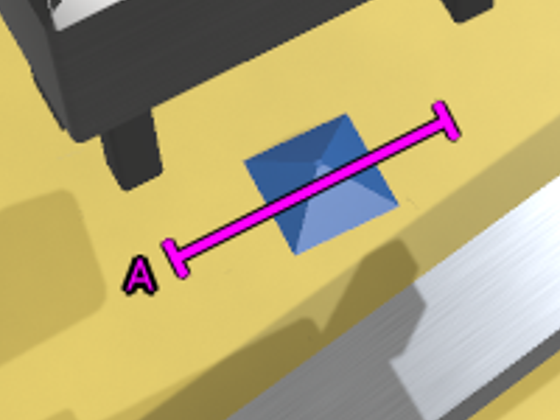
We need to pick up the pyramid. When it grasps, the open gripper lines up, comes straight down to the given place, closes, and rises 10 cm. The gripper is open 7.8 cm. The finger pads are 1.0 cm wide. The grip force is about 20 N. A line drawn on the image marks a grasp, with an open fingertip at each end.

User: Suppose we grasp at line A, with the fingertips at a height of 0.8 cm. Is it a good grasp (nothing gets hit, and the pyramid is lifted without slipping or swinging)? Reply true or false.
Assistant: false
